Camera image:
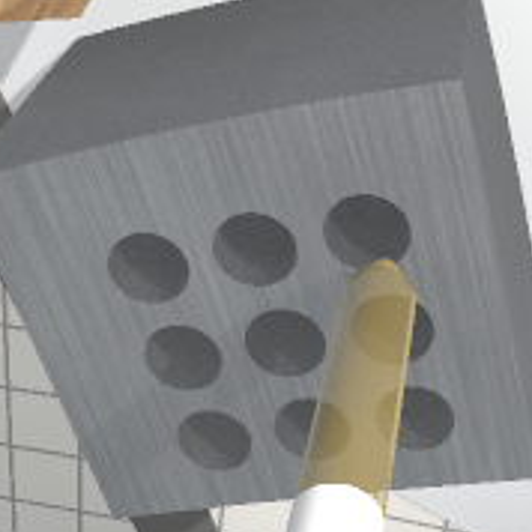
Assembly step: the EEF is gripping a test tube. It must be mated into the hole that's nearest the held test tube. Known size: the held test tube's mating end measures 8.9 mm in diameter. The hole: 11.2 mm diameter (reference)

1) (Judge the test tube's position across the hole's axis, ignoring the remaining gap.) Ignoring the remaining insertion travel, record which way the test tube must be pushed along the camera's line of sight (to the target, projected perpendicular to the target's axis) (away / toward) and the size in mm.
Toward, 2.6 mm
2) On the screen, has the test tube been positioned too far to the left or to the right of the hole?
It has been positioned too far to the right.
